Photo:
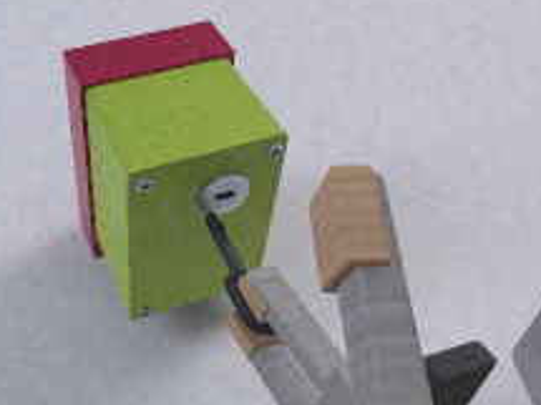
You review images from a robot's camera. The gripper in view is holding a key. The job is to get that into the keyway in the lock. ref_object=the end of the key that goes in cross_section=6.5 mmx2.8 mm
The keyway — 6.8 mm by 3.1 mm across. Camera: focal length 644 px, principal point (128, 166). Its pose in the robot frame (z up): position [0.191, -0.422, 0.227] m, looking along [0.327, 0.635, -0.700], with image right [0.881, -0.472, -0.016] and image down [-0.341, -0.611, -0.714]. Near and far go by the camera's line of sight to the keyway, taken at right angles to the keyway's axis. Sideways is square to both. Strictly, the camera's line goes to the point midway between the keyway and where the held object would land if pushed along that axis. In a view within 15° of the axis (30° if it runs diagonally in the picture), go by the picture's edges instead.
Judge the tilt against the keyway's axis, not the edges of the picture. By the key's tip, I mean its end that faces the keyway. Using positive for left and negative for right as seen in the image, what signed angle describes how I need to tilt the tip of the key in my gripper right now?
3°
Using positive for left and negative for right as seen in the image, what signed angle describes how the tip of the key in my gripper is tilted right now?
-3°
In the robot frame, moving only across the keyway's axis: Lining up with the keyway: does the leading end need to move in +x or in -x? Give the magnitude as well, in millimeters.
+x, 4.9 mm
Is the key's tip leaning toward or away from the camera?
It's leaning toward the camera.
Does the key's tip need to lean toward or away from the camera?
It needs to lean away from the camera.
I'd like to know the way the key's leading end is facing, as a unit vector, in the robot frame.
[0.16, 0.98, 0.11]
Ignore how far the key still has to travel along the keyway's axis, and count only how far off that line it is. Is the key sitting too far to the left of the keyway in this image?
Yes
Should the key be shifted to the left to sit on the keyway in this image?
No
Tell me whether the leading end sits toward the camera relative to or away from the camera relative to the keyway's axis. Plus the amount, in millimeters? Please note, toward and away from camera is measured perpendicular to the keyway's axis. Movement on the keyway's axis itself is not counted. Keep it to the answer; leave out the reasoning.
Away, 4.5 mm
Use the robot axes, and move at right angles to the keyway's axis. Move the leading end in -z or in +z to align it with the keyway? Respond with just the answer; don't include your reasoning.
+z
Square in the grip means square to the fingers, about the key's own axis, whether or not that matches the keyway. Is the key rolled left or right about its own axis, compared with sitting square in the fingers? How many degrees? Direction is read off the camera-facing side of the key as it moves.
Unclear from this view: probably between 20° right and 71° right. A closer look or another angle would help.
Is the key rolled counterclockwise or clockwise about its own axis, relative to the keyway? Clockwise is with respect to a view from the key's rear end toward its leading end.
Clockwise
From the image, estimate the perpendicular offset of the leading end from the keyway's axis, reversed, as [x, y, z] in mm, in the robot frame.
[4.9, -0.8, 7.2]
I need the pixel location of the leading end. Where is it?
(209, 214)
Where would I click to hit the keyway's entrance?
(224, 195)
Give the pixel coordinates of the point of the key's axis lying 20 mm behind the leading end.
(234, 262)
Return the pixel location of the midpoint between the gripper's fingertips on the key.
(250, 296)
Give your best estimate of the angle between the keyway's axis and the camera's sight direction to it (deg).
54°
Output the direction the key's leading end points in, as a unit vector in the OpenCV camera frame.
[-0.33, -0.73, 0.60]
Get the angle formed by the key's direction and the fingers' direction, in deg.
12°
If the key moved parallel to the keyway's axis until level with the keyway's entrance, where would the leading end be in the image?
(209, 213)
